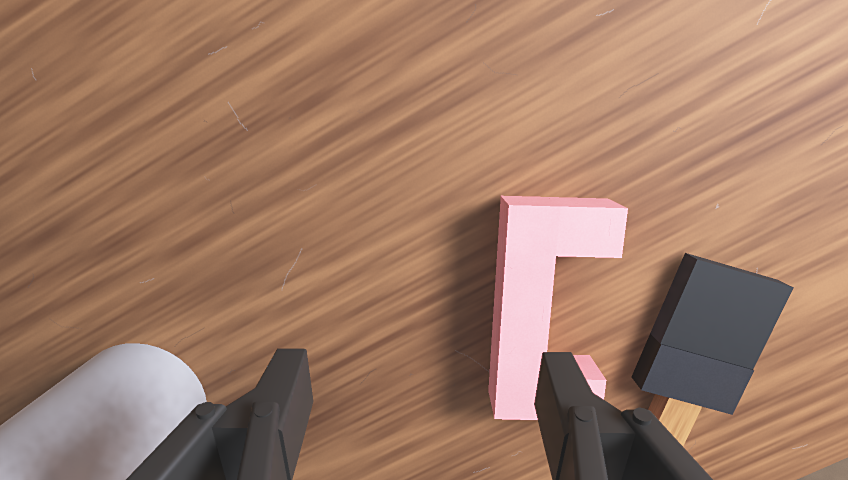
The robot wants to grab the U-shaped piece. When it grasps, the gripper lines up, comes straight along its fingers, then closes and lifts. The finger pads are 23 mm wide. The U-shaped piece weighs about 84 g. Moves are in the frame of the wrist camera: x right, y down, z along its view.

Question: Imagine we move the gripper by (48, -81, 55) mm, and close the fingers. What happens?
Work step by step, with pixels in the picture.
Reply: Open fingertips: (452, 151) and (622, 153)
Their height above the table: 25 mm
Way in: clear.
Between the pads: nothing. They close 11 mm to the side of it.
Answer: The fingers miss it, and close on air.
